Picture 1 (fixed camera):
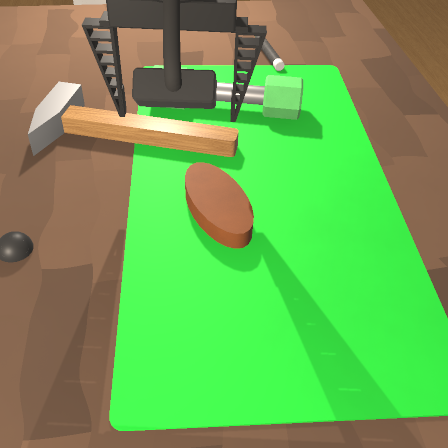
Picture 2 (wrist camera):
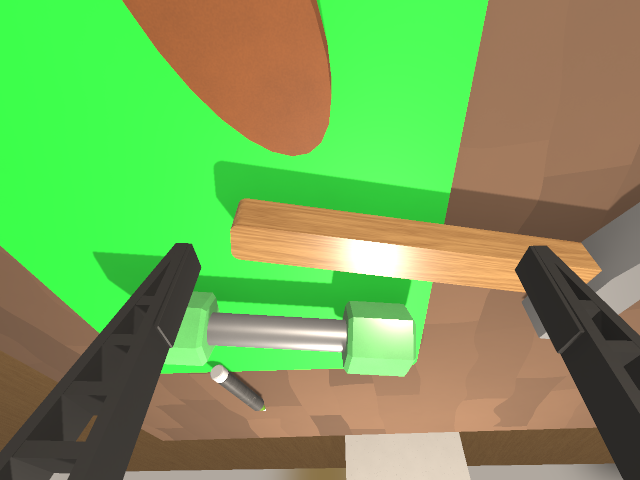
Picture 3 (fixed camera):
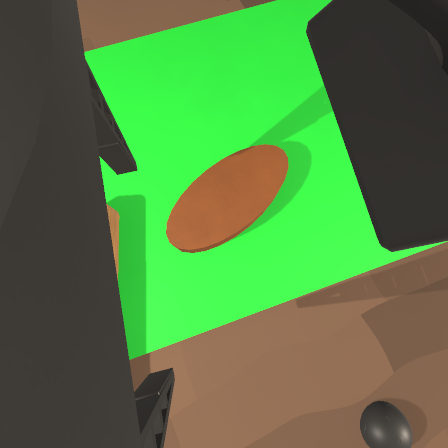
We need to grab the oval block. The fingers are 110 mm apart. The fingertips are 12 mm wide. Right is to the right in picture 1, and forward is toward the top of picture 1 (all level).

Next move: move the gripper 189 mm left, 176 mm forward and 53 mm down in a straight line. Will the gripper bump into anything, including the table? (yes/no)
no
